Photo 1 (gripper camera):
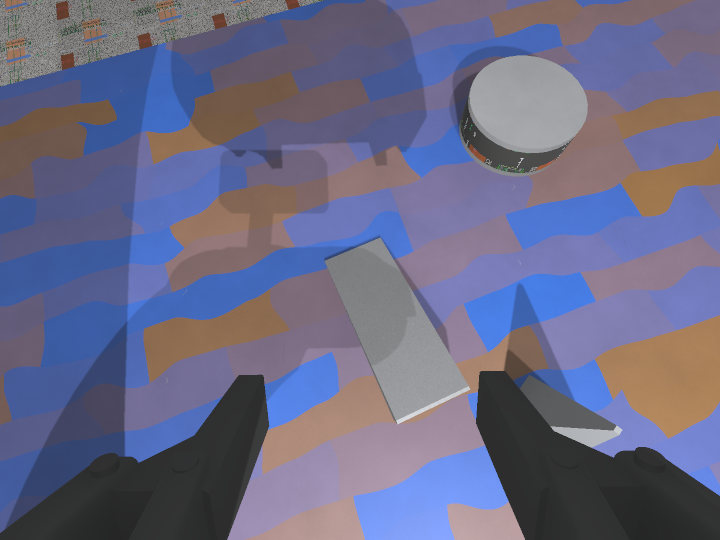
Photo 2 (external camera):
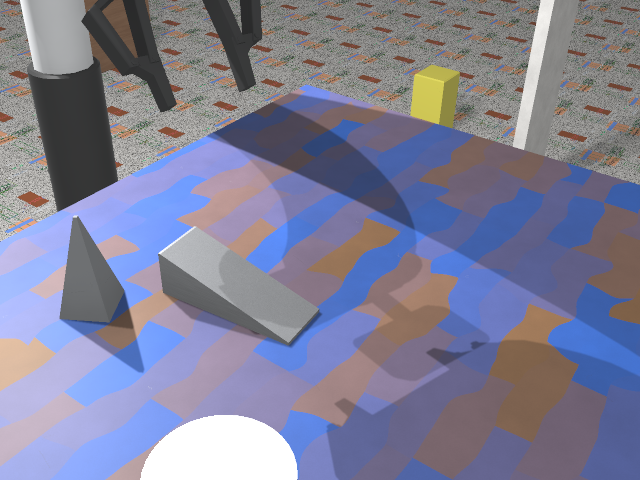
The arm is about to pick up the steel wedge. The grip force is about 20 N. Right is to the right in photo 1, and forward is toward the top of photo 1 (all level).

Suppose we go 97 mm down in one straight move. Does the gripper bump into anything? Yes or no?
No
